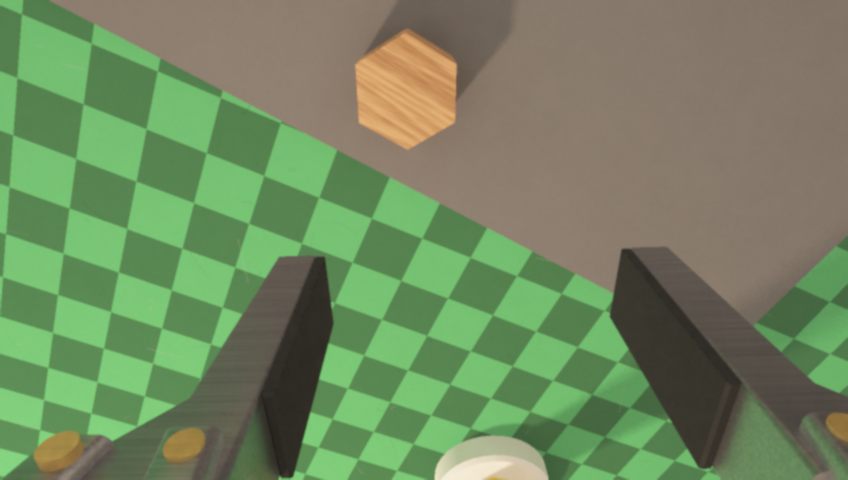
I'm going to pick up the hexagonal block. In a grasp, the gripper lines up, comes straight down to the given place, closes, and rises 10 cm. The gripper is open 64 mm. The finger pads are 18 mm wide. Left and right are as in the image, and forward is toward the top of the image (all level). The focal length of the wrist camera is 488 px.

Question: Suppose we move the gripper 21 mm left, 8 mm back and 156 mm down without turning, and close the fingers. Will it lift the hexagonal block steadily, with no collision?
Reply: No

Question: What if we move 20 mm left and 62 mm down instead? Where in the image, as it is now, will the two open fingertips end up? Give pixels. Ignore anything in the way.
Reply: (302, 191) and (491, 186)

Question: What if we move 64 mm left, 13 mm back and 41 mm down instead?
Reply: (150, 256) and (355, 251)

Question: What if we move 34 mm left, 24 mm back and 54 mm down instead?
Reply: (263, 263) and (448, 259)

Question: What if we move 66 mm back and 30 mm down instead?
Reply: (361, 406) and (549, 402)
